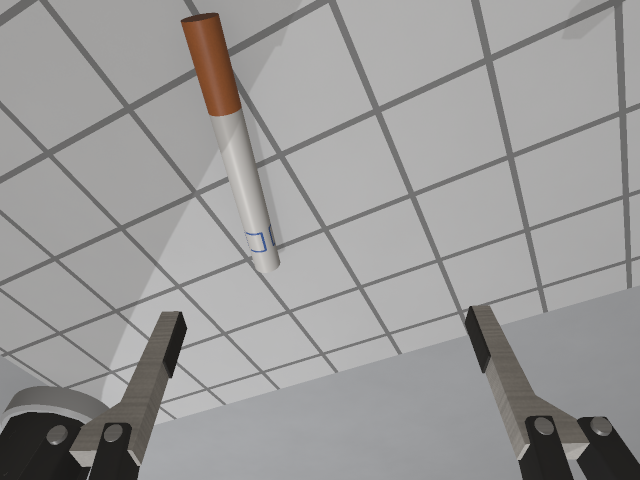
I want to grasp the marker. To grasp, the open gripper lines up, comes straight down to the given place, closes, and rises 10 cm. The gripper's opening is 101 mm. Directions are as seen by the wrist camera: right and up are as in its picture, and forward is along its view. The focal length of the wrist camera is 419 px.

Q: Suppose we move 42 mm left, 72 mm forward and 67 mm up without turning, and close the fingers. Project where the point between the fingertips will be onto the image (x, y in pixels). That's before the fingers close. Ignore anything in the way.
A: (245, 165)

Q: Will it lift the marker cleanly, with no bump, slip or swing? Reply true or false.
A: true
